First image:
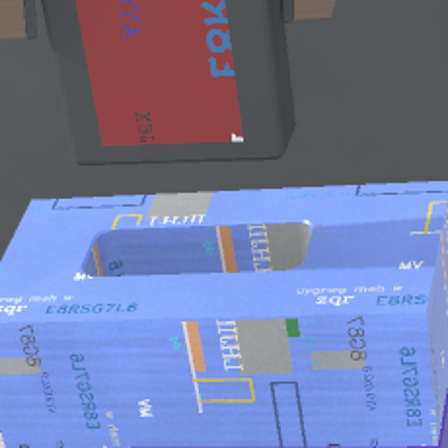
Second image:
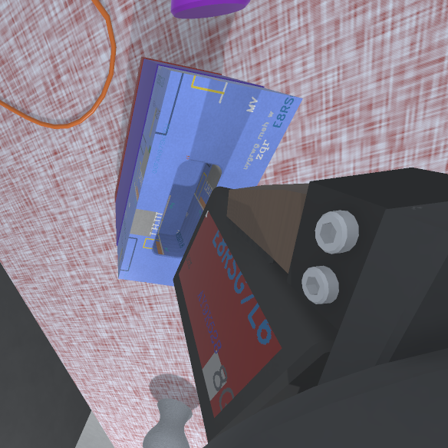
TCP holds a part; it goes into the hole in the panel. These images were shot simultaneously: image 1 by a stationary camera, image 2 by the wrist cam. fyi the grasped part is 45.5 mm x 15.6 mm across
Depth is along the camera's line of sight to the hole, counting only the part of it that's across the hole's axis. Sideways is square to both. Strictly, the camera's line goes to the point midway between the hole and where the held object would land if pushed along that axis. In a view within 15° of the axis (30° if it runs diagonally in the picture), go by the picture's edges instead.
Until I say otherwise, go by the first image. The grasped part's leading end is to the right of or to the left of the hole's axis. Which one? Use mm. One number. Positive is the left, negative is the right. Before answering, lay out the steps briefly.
Tip at (184, 147), hole at (196, 247)
Gap along the axis ≈ 26.5 mm
Pushed straight in, it lands at (203, 256)
Its miss has a component of 5.4 px to the right
Scale that way ≈ 4.58 px/mm
Offset = 5.4 / 4.58 = 1.2 mm
=> -1.2
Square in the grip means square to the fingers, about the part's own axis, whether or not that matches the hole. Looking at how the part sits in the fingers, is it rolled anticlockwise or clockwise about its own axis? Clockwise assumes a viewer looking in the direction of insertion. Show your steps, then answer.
Across its tip, its midline runs from (86, 151) to (285, 144)
Square in the fingers, that would run from (83, 166) to (286, 128)
So it's rolled about 19° clockwise
=> clockwise
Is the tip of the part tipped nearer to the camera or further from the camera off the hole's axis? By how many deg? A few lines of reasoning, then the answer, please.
If it were straight, the part would be seen about 62° from end-on
It's seen about 64° from end-on
Its rear end leans 64 - 62 = 2° further from the camera, so its tip points nearer to the camera
=> 2 degrees nearer
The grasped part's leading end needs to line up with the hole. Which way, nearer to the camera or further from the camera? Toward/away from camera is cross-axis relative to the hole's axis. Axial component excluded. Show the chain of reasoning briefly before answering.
The first image: tip at (184, 147), hole at (196, 247)
The second image: tip at (208, 241), hole at (184, 215)
Let g be the gap along the axis, d the offset away from the first image's camera, and s the offset to the right in the first image
s ≈ 1.2 mm
In the first image it looks 20.6 mm out along the axis: 0.86 g + 0.51 d = 20.6
In the second image it looks 4.5 mm across the axis (right is positive): -0.92 d + 0.38 s = 4.5
Solving: g = 26.6 mm, d = -4.4 mm
=> further
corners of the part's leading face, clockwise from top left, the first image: (94, 136), (291, 129), (279, 159), (78, 165)
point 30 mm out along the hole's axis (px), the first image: (174, 124)
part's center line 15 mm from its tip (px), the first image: (173, 80)
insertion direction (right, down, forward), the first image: [0.18, 0.74, 0.65]
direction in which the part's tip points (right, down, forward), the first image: [0.17, 0.76, 0.63]
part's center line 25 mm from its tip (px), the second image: (225, 281)
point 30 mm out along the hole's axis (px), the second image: (199, 250)
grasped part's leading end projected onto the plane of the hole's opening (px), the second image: (193, 211)
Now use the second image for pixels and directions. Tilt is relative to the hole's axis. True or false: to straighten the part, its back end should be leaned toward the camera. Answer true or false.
false
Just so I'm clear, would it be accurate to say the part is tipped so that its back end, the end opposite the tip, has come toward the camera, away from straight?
Yes
